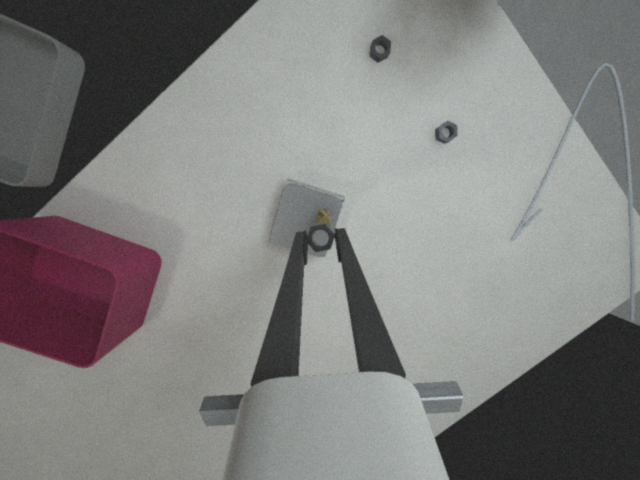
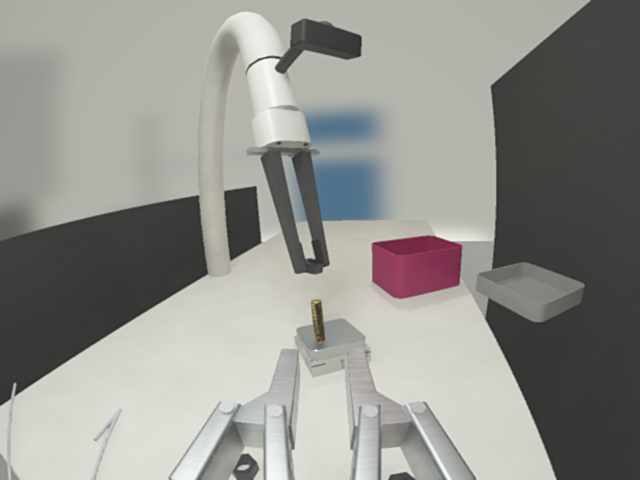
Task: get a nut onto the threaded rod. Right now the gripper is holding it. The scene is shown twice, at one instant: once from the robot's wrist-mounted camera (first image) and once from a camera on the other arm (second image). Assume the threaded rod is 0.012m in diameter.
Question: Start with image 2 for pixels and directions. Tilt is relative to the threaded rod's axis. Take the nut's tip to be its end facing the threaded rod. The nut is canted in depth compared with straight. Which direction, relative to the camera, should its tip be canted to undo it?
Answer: Toward the camera

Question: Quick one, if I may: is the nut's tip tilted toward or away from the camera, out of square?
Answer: Away

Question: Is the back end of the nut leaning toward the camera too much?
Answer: Yes

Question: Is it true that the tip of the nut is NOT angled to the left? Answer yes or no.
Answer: no

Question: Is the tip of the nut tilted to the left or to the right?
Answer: The tip is tilted to the left.

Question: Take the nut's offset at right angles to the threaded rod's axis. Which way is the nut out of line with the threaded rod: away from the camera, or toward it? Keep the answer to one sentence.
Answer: It is out of line away from the camera.

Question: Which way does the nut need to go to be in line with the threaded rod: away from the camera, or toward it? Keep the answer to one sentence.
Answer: It needs to go toward the camera.

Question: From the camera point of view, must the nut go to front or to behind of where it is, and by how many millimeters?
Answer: To front, 5.3 mm
